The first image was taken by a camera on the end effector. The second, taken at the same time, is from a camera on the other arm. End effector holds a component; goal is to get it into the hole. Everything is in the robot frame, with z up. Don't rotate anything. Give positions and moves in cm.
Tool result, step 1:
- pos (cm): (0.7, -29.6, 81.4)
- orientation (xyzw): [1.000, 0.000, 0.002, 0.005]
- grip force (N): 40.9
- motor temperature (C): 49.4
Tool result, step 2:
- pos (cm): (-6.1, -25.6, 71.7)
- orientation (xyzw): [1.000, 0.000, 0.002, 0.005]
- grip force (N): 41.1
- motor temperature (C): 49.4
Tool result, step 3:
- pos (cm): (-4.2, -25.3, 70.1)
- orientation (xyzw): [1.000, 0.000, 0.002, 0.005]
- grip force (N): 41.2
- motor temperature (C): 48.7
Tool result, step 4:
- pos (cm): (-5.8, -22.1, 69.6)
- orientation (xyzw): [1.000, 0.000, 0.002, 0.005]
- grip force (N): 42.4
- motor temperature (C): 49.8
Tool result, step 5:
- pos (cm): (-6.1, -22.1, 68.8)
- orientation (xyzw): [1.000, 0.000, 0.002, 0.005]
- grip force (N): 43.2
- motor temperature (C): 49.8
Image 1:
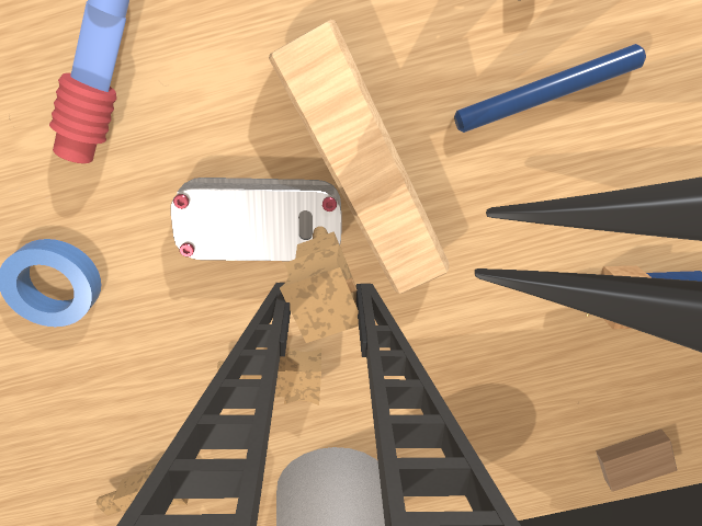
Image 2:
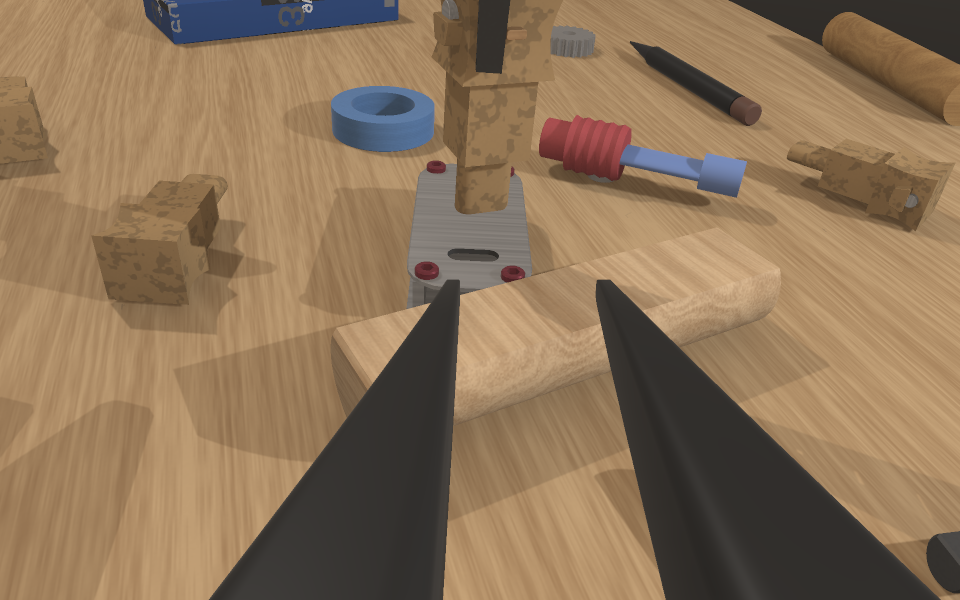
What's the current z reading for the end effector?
68.8 cm
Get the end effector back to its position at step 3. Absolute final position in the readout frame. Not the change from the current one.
(-4.2, -25.3, 70.1)
